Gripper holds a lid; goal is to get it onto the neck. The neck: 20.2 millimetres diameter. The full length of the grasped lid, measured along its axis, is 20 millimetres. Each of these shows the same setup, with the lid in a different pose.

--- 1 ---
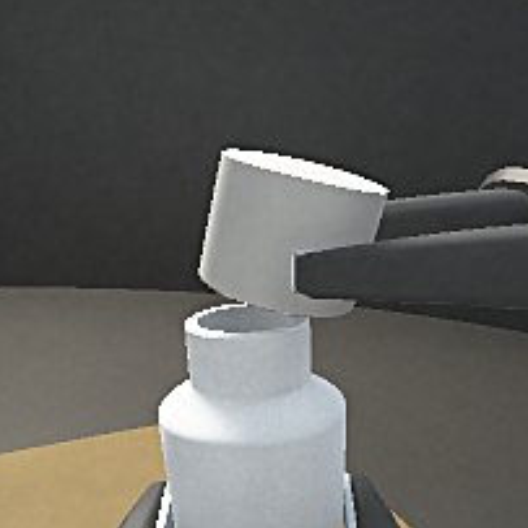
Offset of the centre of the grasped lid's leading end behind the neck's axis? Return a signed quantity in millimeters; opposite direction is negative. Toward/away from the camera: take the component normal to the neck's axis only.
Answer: +2.1

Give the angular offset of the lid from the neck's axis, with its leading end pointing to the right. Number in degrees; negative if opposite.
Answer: -15

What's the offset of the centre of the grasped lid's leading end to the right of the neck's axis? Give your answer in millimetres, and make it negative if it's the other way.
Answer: +5.0

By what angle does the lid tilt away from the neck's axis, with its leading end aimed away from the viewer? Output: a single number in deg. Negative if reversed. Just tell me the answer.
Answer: +6
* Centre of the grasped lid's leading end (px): (276, 285)
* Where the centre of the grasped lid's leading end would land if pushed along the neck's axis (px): (277, 313)

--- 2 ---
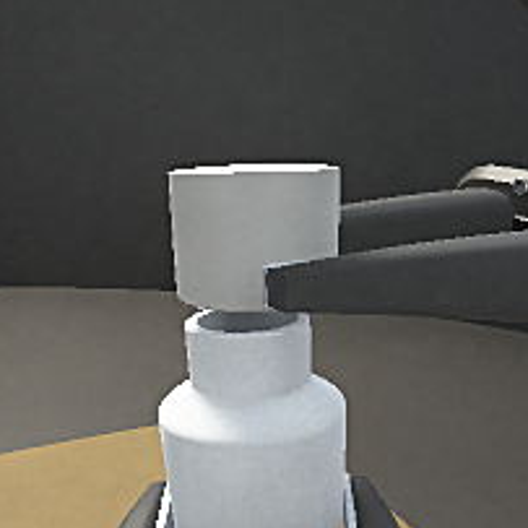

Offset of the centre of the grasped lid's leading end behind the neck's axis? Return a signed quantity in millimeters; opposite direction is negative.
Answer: +0.9

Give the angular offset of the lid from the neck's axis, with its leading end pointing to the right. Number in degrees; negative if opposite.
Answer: -1

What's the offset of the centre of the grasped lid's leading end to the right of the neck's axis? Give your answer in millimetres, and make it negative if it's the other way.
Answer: +1.9

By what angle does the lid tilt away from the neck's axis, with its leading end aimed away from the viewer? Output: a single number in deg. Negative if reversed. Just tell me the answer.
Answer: +2
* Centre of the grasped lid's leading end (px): (257, 290)
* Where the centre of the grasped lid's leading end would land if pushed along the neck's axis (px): (258, 315)

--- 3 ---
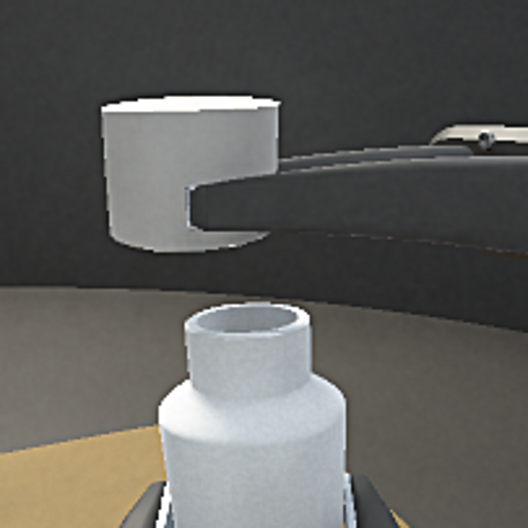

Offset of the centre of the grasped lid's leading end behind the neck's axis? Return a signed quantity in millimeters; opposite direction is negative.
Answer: +2.1

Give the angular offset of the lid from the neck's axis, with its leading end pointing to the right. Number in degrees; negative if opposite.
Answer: -3

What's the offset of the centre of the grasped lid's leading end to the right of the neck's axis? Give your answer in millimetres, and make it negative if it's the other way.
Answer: -7.7

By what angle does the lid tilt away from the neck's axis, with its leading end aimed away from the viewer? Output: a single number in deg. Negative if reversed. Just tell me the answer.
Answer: +11
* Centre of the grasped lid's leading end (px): (192, 225)
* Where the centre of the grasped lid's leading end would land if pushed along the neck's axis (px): (199, 318)

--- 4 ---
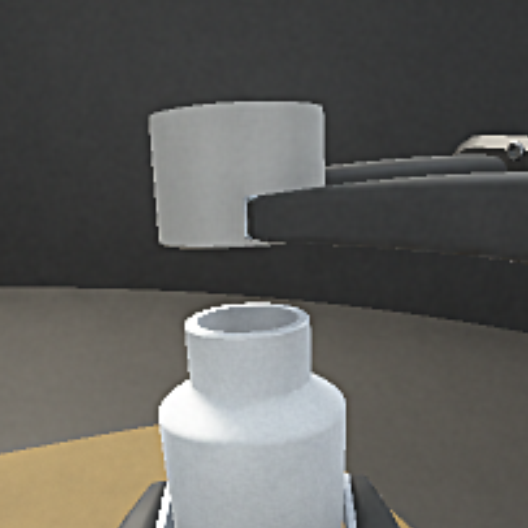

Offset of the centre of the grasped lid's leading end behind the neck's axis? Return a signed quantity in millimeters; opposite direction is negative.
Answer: 0.0

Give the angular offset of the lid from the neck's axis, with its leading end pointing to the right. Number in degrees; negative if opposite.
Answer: 0

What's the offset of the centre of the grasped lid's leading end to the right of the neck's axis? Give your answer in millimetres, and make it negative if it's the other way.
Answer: 0.0

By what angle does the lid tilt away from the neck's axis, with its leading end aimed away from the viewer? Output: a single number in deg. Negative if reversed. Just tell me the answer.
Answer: 0
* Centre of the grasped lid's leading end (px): (242, 235)
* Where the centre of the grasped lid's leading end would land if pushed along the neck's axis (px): (247, 317)

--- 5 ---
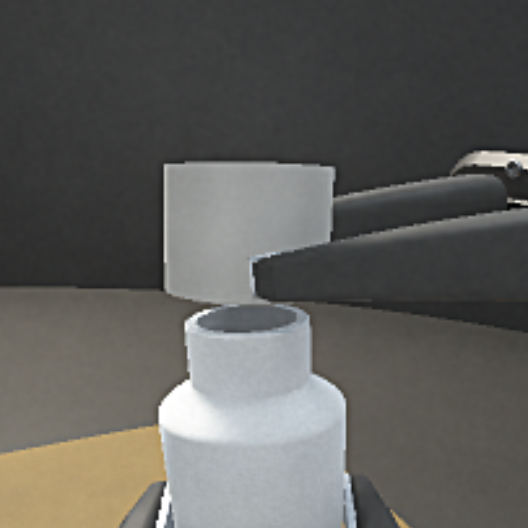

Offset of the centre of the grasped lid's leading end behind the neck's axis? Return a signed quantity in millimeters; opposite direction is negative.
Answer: -0.1

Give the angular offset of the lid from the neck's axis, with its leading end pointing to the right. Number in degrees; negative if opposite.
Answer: -4

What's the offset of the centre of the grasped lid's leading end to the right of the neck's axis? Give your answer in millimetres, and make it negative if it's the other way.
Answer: +0.1

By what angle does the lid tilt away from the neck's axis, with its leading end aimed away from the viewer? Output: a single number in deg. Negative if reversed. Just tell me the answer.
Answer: -1
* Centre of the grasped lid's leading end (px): (246, 288)
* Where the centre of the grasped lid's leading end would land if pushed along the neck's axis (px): (248, 317)
